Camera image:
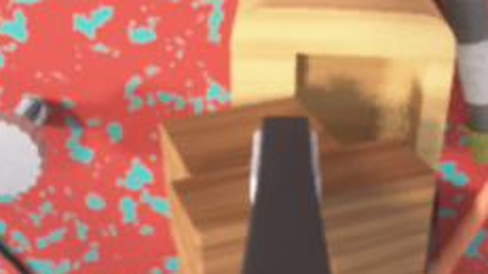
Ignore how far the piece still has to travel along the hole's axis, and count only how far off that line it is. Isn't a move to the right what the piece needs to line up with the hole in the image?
Yes
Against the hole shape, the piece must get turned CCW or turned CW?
CW
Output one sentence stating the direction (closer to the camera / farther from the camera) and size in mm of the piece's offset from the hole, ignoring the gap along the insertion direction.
The piece is 5 mm farther from the camera.
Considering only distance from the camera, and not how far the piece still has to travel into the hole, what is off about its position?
It is too far from the camera
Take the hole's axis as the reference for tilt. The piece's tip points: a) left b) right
a
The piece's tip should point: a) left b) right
b
